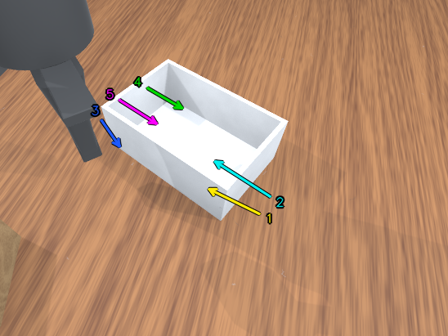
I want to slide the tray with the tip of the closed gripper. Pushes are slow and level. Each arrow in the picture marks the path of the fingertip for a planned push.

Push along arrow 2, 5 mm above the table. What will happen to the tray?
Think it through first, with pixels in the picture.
The push goes from (270, 196) to (215, 161).
In the picture, it goes mostly left.
The center of mass is at (192, 137). Projected to the push's height, it's at (191, 147).
The push's line passes through the center of mass.
Pushing left, through the center of mass, slides it with almost no turn.
Answer: It slides along with almost no turn.
